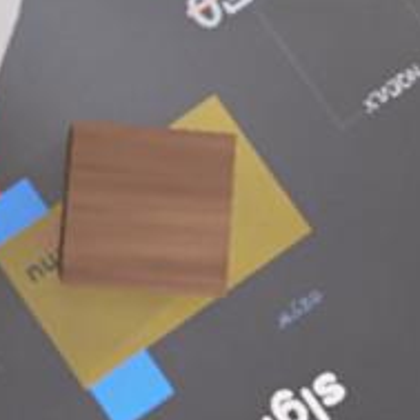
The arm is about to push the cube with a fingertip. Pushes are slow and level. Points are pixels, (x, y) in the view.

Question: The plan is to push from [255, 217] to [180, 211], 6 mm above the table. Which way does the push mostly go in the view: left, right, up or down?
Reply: left

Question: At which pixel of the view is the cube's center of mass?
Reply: [138, 208]

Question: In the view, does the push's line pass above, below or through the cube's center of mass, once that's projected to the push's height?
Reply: Through it

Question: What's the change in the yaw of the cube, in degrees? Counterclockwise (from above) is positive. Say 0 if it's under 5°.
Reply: 0
